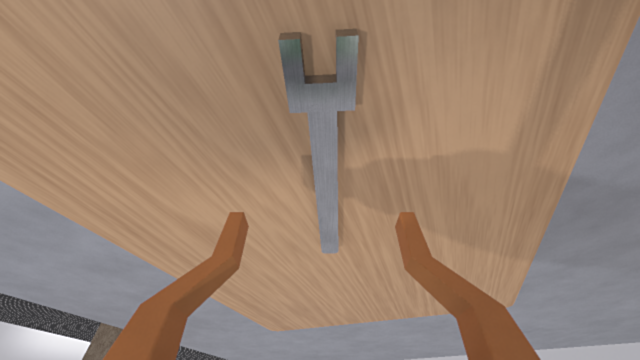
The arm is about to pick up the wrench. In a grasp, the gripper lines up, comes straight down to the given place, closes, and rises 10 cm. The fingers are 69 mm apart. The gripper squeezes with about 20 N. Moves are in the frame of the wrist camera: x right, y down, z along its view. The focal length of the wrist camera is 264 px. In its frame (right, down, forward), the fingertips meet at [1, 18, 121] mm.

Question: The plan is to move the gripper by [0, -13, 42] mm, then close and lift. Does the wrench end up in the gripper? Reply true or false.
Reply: false
